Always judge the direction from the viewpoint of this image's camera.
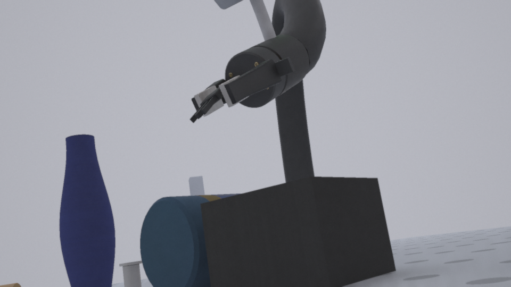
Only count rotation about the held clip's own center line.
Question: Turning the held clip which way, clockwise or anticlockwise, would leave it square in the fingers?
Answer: Clockwise
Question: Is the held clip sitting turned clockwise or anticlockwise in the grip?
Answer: Anticlockwise
